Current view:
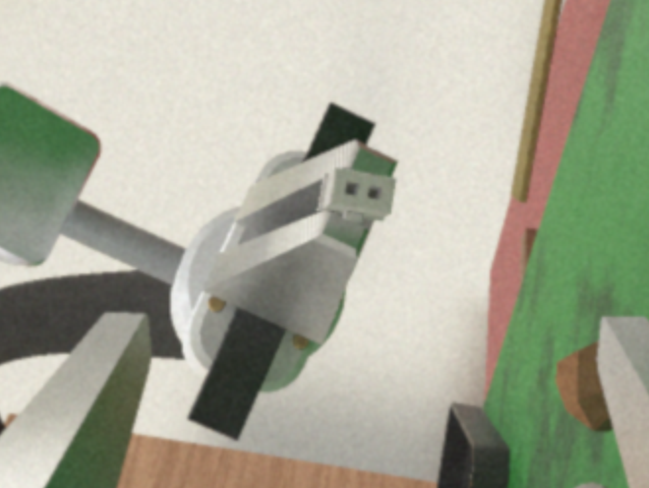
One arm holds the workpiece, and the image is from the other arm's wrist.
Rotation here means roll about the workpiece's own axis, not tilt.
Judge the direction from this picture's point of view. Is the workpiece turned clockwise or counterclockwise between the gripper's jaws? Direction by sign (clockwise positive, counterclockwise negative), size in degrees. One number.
-15
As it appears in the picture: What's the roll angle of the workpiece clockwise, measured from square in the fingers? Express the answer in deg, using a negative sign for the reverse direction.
-15
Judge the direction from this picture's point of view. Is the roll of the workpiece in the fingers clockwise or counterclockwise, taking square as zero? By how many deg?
counterclockwise, 15°
